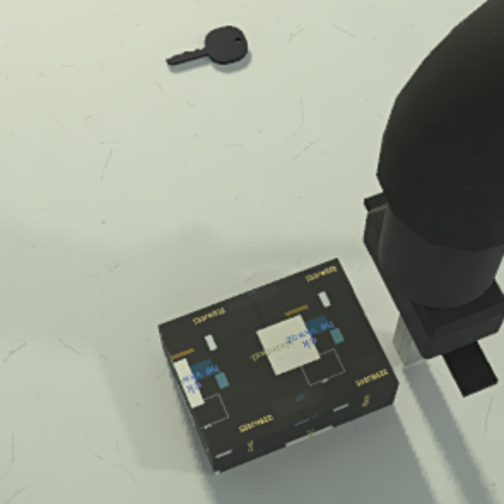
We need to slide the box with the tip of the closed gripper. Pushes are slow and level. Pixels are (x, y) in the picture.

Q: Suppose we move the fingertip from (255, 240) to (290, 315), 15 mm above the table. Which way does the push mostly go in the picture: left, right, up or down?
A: down

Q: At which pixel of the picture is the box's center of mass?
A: (276, 365)

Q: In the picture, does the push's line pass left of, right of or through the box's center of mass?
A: Right of it

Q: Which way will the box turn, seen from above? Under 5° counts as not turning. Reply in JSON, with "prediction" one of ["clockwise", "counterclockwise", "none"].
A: {"prediction": "clockwise"}
